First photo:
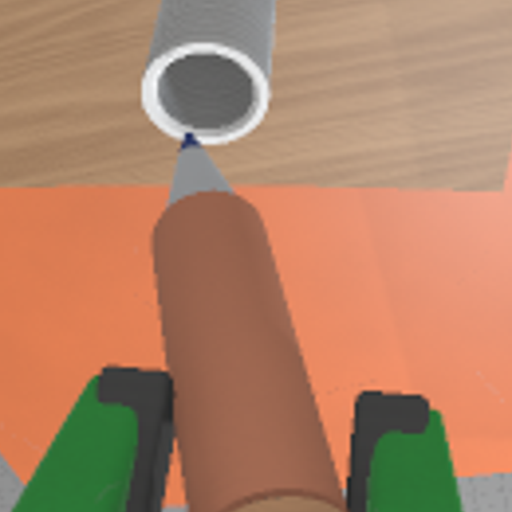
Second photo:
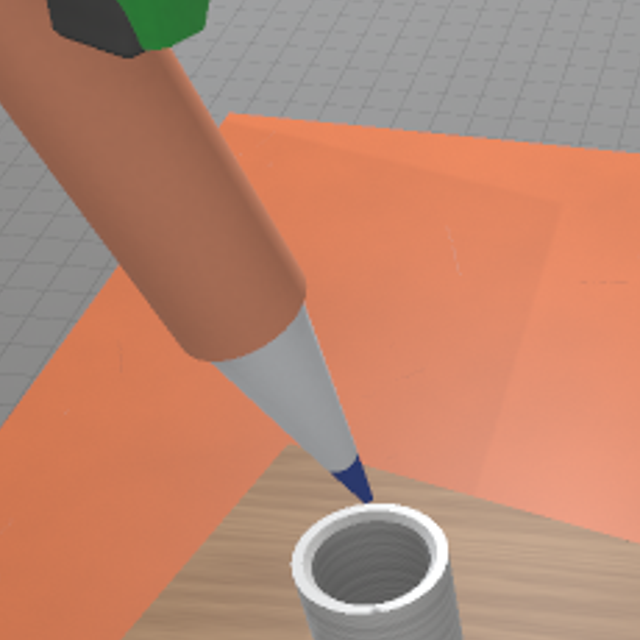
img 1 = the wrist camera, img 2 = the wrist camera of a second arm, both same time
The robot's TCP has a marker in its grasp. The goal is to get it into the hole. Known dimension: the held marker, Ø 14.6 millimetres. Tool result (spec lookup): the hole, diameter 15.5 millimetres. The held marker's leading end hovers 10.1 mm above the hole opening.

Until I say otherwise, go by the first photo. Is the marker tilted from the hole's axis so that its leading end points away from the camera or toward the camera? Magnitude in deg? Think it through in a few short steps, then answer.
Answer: Leading end at (188, 136)
50 mm back along its center line: (228, 336)
If it were straight, that would be at (153, 404)
The difference has a component of 62.0 px toward the camera
At about 5.3 px/mm, that's 62.0 / 5.3 = 11.7 mm
Its tail end leans asin(11.7 / 50) = 14° that way, so its leading end points away from the camera
Answer: away, 14°

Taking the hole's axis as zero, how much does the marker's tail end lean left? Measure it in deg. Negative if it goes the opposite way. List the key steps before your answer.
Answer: Leading end at (188, 136)
50 mm back along its center line: (228, 336)
If it were straight, that would be at (153, 404)
The difference has a component of 64.9 px right
At about 8.64 px/mm, that's 64.9 / 8.64 = 7.5 mm
Its tail end leans asin(7.5 / 50) = 9° that way, so its leading end points left
Answer: -9

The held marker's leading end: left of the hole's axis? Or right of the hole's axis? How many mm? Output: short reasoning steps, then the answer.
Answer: Leading end at (188, 136), hole at (204, 95)
Gap along the axis ≈ 10.1 mm
Pushed straight in, it lands at (194, 96)
Its miss has a component of 9.8 px left
Scale that way ≈ 6.35 px/mm
Offset = 9.8 / 6.35 = 1.5 mm
Answer: left, 1.5 mm

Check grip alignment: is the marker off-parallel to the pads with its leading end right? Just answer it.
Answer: no
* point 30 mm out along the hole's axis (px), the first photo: (186, 226)
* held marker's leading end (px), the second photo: (367, 498)
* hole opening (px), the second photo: (370, 556)
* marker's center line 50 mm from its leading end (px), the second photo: (120, 125)
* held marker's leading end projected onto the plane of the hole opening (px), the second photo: (381, 559)
